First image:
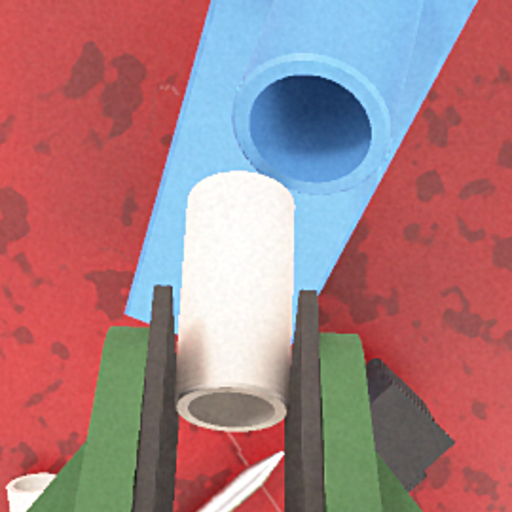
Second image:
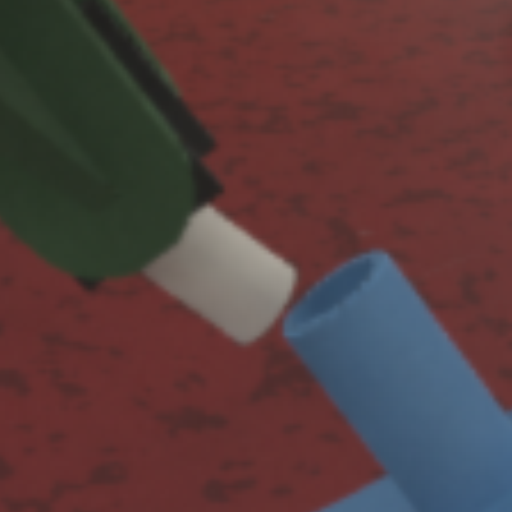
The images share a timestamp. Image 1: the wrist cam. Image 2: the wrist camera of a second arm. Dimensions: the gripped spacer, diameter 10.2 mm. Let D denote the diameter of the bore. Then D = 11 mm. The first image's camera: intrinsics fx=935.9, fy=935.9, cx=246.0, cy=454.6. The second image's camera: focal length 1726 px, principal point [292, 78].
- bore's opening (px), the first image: [309, 131]
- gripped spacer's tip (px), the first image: [241, 205]
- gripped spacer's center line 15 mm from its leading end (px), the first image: [234, 346]
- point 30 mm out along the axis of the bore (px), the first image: [228, 389]
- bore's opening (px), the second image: [332, 291]
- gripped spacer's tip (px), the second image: [265, 304]
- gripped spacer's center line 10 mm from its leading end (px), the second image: [197, 255]
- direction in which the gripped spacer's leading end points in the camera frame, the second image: [0.75, 0.58, 0.30]
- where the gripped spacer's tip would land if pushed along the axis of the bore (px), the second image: [273, 316]
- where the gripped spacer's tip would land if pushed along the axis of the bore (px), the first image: [245, 194]
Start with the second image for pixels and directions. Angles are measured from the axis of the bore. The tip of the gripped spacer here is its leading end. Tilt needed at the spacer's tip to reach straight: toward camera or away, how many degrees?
Toward, 8°
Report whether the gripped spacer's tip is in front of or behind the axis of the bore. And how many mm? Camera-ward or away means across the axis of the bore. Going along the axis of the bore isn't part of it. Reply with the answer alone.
7 mm behind
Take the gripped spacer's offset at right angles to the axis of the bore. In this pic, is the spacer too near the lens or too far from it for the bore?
Too far
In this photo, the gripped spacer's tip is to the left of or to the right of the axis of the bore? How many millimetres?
7 mm left
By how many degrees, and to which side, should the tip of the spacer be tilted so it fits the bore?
16° to the left
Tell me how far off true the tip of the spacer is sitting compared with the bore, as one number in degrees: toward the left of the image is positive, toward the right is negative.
-16°
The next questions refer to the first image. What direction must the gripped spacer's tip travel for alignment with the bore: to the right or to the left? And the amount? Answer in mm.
4 mm right
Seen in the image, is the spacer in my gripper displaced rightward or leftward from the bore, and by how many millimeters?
Leftward, 4 mm
